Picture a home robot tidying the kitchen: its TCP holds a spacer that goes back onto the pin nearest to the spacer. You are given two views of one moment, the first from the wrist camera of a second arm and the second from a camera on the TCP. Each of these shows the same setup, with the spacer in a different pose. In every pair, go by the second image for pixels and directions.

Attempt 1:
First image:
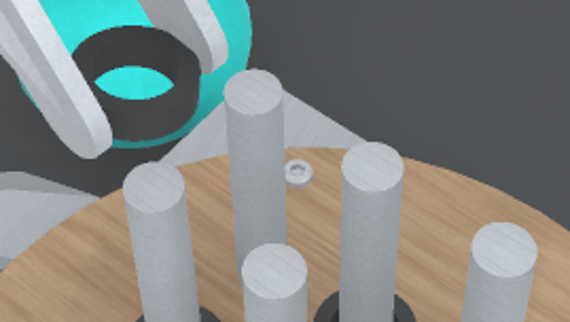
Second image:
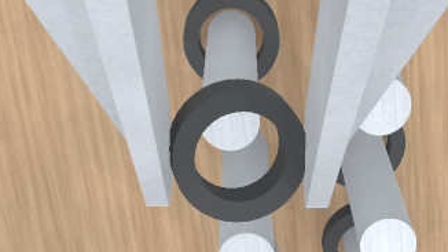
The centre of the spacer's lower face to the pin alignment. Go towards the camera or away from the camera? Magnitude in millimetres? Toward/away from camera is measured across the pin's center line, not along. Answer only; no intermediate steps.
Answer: away, 3.1 mm
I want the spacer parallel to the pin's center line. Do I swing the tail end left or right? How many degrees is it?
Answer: left, 10°
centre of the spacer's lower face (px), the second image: x=234, y=145

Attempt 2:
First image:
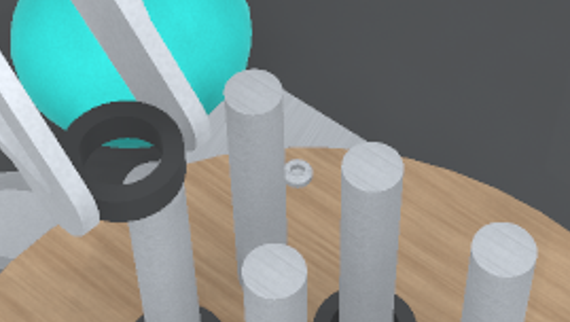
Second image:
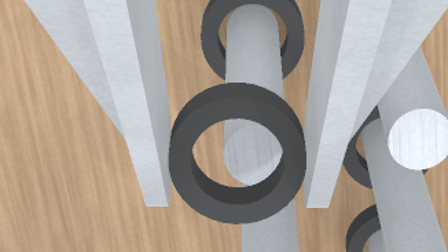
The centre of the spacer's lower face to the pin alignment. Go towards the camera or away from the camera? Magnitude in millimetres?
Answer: away, 3.4 mm
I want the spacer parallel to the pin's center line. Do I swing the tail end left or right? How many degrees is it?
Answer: 0°
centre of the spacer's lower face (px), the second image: x=237, y=146

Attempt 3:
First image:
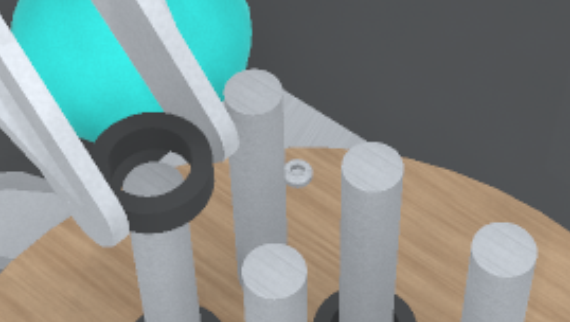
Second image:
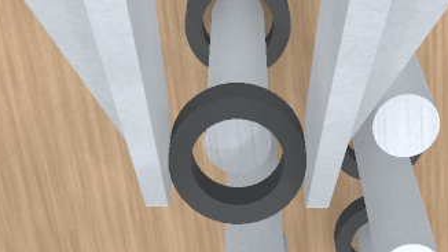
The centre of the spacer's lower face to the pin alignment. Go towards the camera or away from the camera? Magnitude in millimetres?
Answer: 0.0 mm
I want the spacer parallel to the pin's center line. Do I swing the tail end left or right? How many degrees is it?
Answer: 0°
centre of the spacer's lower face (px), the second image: x=237, y=146

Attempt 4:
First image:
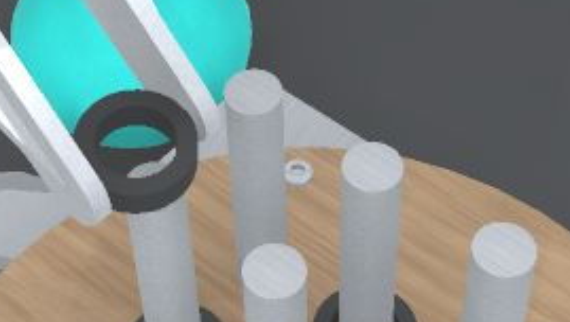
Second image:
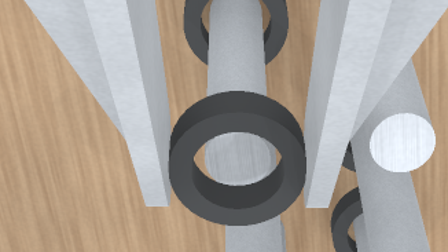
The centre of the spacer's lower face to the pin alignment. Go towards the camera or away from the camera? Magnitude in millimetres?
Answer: away, 3.9 mm
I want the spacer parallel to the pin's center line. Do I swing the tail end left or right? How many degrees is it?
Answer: left, 1°
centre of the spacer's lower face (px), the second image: x=237, y=148

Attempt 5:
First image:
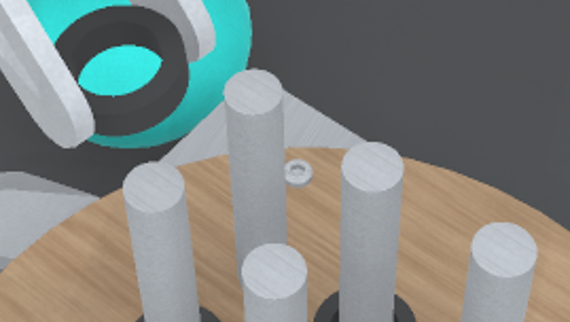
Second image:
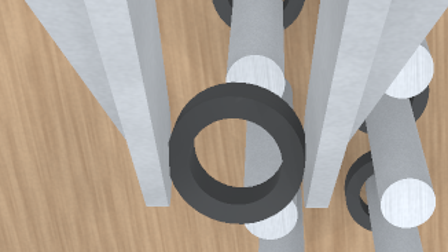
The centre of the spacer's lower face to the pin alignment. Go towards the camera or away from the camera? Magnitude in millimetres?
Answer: away, 1.0 mm
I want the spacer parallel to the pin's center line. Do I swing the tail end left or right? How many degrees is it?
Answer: right, 5°
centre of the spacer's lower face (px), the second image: x=239, y=146
